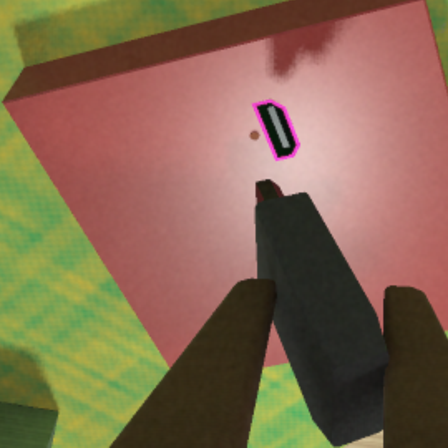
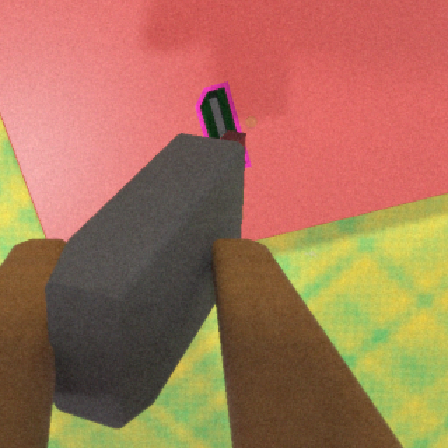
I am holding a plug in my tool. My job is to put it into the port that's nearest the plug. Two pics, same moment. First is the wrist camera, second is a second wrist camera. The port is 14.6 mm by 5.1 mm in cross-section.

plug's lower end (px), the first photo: x=267, y=209
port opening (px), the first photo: x=278, y=129
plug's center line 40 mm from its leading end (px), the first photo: x=346, y=372
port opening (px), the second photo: x=221, y=129
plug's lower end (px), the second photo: x=230, y=174
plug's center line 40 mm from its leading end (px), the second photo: x=108, y=327
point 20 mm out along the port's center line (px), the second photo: x=225, y=168
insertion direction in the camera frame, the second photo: [0.07, -0.31, 0.95]
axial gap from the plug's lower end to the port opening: 24 mm
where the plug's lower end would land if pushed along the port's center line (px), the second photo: x=224, y=126
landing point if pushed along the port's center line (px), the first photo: x=276, y=131
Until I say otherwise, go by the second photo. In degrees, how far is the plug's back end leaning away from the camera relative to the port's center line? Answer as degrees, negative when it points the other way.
2
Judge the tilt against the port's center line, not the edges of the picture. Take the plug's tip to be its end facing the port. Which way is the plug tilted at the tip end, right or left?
Right
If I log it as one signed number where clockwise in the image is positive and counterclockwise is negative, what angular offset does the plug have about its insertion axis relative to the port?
17°
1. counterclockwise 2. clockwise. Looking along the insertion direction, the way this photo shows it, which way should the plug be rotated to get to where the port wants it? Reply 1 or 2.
1
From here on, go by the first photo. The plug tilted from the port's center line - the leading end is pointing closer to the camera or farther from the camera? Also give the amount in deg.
farther, 8°
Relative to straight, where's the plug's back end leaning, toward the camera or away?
It's leaning toward the camera.
